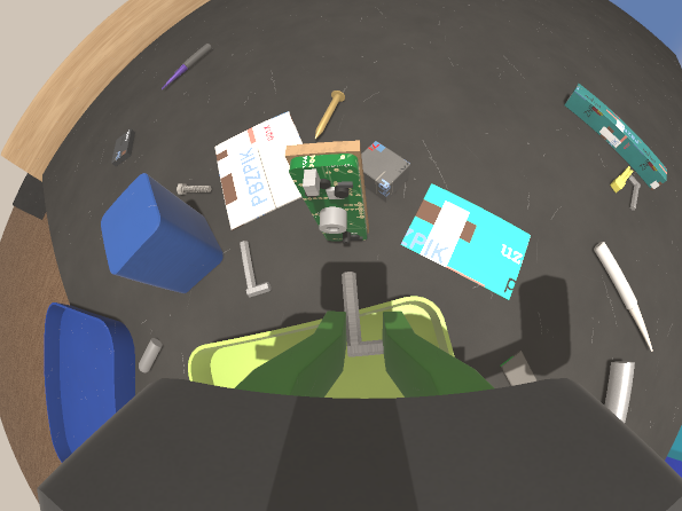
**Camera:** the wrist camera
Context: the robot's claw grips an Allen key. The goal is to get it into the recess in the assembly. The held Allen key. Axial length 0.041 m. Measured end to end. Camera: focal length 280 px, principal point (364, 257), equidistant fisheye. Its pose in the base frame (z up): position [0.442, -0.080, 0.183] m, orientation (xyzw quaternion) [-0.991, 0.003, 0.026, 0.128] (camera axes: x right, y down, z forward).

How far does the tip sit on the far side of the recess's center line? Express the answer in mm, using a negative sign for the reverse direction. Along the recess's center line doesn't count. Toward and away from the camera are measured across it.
1.8

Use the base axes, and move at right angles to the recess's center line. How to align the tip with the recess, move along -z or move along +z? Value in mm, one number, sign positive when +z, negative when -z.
3.0

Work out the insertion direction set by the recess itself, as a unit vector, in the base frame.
[0.00, 1.00, 0.00]

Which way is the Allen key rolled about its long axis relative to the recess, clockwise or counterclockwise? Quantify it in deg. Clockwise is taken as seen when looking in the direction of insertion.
Can't tell exactly from this view: probably between 22° clockwise and 16° counterclockwise. I'd look again from closer, or from another side.

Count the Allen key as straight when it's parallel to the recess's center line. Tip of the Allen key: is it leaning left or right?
Left.

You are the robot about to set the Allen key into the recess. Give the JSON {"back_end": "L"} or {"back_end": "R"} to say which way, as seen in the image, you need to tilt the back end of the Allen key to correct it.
{"back_end": "L"}

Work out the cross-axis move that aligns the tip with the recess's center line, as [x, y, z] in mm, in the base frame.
[-8.2, 0.0, 3.0]

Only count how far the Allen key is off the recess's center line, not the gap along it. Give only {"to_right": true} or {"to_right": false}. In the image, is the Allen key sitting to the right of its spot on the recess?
{"to_right": true}

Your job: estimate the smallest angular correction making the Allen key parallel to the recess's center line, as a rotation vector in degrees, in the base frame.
[3, 0, -5]
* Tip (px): (348, 273)
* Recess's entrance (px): (332, 229)
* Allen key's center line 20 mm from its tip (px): (351, 312)
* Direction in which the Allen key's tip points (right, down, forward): [-0.09, -0.95, 0.31]

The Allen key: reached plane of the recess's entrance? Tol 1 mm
No
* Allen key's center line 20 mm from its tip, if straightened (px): (348, 313)
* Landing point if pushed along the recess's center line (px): (349, 230)
